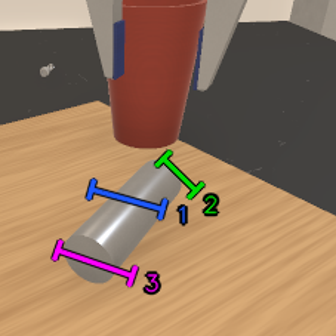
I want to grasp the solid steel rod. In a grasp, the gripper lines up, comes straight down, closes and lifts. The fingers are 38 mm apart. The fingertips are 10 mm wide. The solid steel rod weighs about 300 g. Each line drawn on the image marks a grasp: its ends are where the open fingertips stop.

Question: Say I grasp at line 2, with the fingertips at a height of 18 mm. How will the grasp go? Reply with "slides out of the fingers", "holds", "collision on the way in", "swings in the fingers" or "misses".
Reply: slides out of the fingers
